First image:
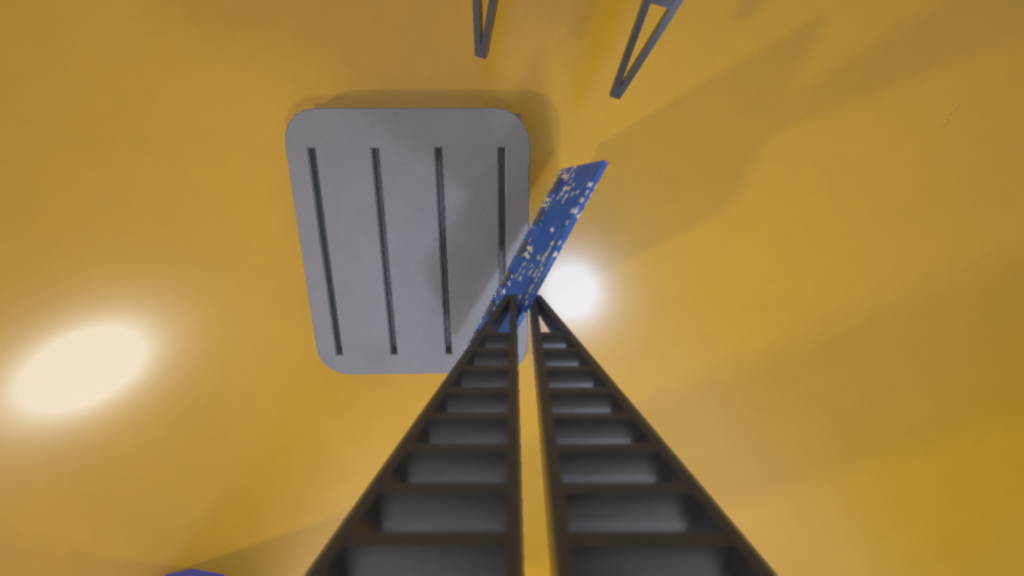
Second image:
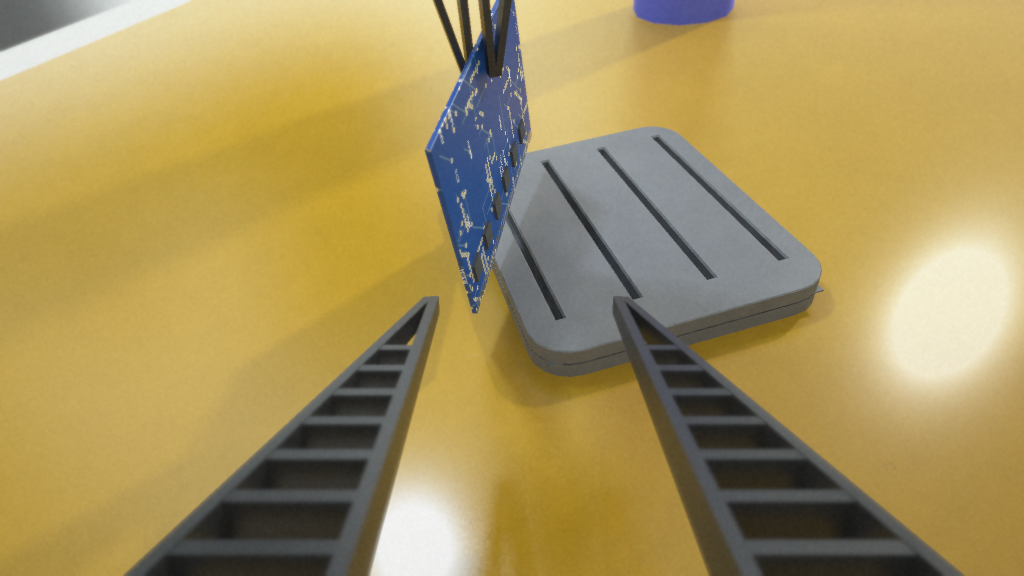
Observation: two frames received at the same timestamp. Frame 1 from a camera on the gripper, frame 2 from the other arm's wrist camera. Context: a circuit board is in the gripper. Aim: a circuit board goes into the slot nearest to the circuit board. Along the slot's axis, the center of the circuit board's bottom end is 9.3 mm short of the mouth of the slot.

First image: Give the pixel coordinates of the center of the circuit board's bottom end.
(509, 268)

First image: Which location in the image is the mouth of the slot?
(502, 258)

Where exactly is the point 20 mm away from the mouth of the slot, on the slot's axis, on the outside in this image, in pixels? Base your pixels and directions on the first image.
(502, 271)

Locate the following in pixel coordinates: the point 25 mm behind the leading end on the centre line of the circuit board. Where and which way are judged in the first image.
(515, 279)

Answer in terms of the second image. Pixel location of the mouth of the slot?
(517, 234)

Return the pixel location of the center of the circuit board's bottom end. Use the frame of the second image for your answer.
(506, 212)

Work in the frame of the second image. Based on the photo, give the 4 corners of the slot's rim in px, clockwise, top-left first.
(484, 176), (490, 174), (562, 313), (554, 316)

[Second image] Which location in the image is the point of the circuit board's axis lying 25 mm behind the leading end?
(495, 157)

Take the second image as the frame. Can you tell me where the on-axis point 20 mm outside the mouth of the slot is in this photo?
(512, 188)

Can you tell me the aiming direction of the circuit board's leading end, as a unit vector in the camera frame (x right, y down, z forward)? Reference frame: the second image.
[0.13, 0.65, 0.75]

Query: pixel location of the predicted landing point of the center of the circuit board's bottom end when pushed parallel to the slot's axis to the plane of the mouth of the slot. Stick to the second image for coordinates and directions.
(508, 233)

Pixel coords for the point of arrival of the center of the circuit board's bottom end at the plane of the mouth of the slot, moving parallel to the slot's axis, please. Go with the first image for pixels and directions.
(509, 262)

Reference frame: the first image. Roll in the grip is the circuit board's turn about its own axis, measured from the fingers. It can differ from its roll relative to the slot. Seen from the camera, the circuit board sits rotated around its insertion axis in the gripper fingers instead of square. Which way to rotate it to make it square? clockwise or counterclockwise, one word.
counterclockwise

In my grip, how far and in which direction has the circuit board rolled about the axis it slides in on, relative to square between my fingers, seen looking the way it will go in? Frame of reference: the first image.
28° clockwise

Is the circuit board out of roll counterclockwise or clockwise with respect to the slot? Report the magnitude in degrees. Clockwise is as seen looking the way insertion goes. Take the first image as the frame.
28° clockwise

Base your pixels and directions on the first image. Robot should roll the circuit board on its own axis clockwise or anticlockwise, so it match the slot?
anticlockwise

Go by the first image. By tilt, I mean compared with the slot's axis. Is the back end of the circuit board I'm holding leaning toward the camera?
Yes.

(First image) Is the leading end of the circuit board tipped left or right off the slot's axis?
left

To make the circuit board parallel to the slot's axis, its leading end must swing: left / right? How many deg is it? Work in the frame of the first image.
5° right

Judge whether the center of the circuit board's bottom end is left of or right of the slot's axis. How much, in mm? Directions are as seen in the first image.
3 mm right

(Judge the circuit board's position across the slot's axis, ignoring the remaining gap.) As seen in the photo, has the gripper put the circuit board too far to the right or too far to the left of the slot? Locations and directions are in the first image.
It has put it too far to the right.

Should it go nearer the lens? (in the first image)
Yes

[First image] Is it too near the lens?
No

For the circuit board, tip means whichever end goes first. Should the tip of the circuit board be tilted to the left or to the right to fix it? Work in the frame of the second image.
The tip should be tilted to the left.

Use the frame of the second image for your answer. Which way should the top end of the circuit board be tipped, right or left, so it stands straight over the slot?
It should be tipped right.
